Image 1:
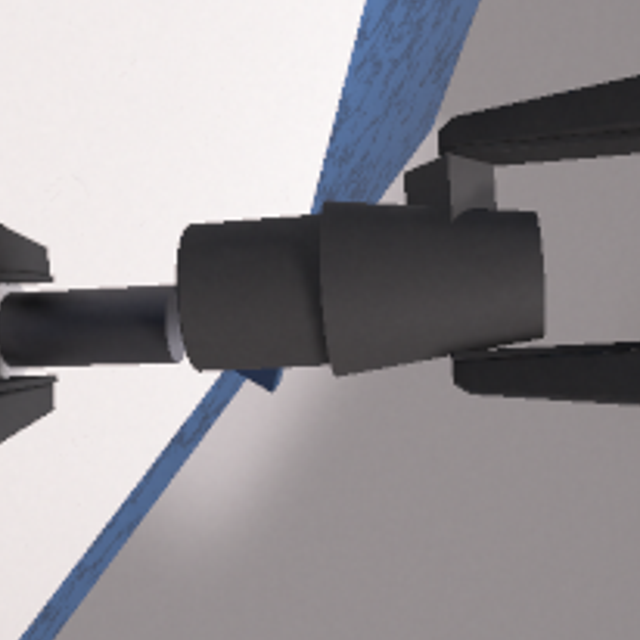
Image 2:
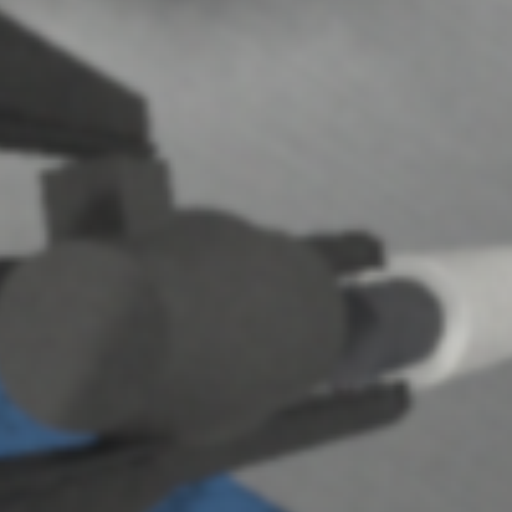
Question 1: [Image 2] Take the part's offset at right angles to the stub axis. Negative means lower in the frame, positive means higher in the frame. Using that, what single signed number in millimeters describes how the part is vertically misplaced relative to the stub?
+3.1 mm
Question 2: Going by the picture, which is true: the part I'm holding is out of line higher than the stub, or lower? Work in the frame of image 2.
higher
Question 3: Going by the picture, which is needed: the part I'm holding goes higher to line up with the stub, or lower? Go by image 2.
lower
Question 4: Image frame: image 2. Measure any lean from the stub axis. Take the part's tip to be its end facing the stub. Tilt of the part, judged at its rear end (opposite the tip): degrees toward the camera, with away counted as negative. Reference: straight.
2°
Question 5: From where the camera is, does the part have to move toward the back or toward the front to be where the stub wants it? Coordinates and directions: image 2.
front
